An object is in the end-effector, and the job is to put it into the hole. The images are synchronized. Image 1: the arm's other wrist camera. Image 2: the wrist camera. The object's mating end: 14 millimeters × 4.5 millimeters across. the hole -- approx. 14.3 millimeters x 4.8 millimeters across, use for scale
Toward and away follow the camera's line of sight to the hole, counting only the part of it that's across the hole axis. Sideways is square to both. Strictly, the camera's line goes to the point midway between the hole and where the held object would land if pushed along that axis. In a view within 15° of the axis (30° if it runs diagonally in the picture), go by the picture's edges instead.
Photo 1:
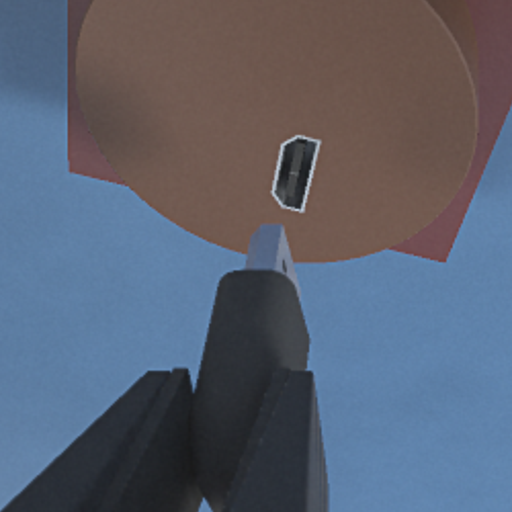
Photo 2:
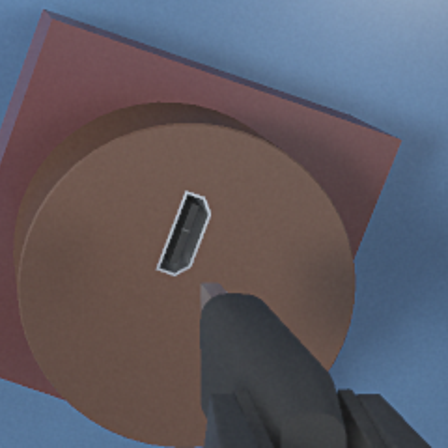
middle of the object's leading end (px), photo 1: (275, 258)
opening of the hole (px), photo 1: (294, 173)
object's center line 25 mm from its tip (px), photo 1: (248, 418)
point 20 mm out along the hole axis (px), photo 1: (272, 258)
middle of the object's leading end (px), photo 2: (216, 331)
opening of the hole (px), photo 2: (185, 235)
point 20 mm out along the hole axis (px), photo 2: (220, 286)
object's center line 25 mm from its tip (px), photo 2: (277, 421)
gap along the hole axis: 25.0 mm
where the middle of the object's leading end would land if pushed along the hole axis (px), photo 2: (173, 260)
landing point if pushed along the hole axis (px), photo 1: (303, 150)
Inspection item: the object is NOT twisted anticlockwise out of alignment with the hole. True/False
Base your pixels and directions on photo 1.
False
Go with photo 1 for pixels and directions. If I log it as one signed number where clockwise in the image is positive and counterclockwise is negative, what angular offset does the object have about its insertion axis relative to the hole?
-19°
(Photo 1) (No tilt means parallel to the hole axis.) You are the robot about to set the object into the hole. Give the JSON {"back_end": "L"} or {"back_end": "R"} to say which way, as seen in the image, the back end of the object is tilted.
{"back_end": "R"}
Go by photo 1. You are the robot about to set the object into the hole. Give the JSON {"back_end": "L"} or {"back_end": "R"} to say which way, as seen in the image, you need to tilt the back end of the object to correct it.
{"back_end": "L"}
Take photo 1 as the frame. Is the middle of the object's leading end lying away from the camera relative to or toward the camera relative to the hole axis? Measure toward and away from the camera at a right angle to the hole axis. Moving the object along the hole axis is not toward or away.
toward
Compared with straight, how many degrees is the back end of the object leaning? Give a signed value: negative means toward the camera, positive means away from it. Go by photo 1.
+5°
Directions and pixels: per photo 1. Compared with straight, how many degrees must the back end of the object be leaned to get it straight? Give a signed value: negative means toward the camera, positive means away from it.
-5°
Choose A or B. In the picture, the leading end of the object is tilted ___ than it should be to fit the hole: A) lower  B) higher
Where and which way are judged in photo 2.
A
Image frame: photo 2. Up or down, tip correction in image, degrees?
Up 6°
